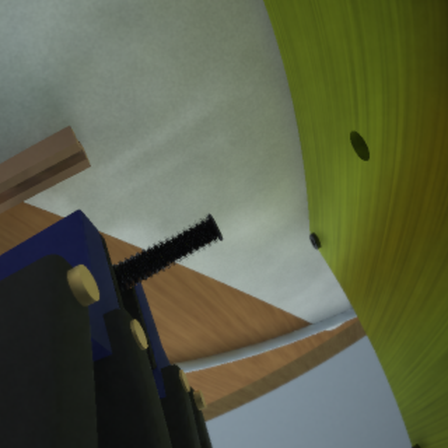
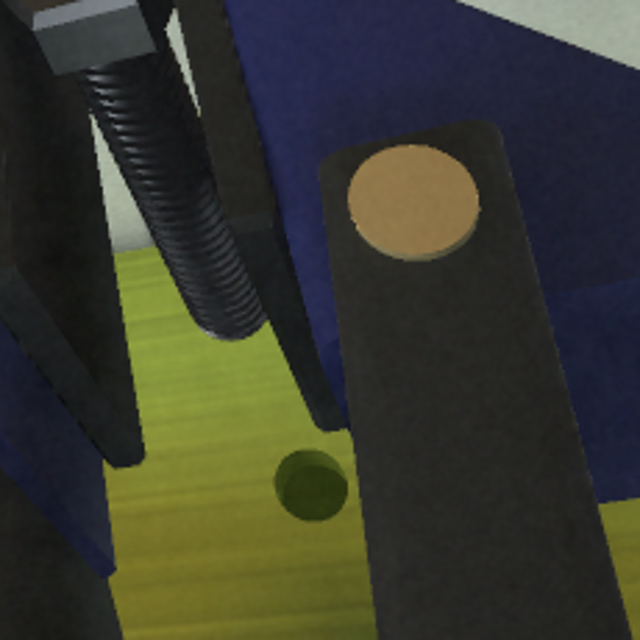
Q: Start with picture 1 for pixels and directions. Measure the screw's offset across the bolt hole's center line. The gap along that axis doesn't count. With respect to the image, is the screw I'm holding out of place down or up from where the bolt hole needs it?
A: up
